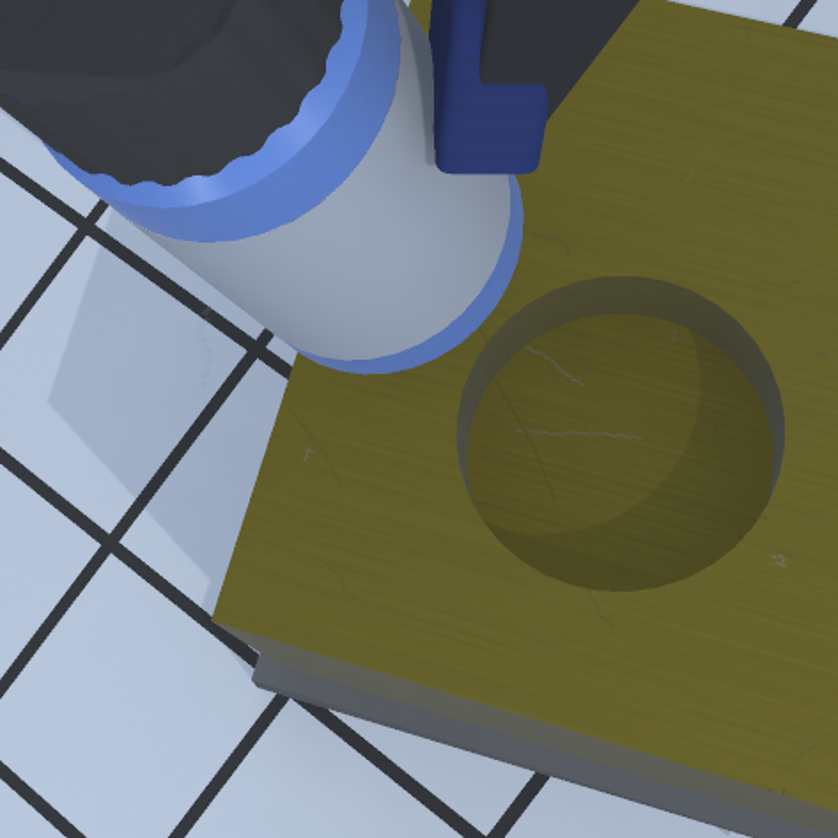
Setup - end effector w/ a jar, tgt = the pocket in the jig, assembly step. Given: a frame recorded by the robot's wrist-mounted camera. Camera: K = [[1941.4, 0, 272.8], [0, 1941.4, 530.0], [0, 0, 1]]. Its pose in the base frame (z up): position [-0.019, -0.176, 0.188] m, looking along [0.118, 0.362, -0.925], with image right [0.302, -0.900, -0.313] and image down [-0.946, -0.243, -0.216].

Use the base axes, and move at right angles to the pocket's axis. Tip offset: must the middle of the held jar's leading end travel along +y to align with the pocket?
No
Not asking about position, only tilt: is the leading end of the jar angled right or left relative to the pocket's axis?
Right
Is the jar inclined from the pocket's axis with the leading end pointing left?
No
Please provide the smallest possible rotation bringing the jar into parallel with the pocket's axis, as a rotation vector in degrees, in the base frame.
[10, 3, 0]
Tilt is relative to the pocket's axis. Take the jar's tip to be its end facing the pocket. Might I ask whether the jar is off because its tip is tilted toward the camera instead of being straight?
Yes
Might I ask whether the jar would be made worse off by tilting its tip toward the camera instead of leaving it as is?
Yes
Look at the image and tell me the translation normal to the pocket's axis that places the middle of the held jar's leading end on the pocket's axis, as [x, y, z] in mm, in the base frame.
[-7.9, -20.1, -3.2]
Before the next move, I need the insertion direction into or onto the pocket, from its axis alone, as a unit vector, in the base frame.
[0.00, 0.16, -0.99]
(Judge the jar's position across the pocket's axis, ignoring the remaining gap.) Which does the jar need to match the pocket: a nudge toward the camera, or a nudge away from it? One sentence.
It needs a nudge toward the camera.
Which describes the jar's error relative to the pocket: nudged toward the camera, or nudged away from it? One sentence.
It's nudged away from the camera.
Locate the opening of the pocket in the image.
(618, 431)
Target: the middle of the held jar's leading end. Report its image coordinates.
(389, 242)
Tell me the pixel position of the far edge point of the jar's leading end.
(371, 137)
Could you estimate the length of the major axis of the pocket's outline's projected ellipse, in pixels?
329 px
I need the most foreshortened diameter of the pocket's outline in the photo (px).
314 px
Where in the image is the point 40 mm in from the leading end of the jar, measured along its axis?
(187, 26)
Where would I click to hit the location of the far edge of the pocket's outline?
(587, 279)
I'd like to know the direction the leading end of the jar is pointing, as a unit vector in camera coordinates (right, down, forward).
[0.35, 0.18, 0.92]
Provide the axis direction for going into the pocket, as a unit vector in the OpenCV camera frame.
[0.17, 0.18, 0.97]
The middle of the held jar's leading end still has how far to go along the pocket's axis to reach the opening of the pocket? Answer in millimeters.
Can't tell exactly from nearly end-on: probably 4 to 20 mm. A look from the side would help.
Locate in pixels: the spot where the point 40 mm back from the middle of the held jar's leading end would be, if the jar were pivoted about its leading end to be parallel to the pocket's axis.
(312, 19)
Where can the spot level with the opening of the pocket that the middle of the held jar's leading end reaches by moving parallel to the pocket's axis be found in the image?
(400, 274)
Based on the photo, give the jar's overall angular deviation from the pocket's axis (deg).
11°
